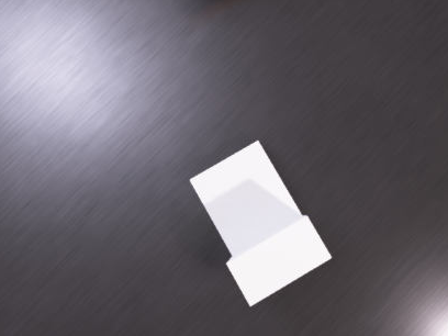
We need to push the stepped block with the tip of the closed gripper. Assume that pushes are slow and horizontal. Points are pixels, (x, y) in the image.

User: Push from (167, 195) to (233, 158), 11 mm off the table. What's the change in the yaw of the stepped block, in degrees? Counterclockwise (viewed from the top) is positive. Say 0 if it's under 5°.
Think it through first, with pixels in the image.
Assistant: In the image, it goes mostly right.
The center of mass is at (266, 234).
The push's line passes above the center of mass.
Pushing right, above the center of mass, turns it clockwise.
Answer: -29
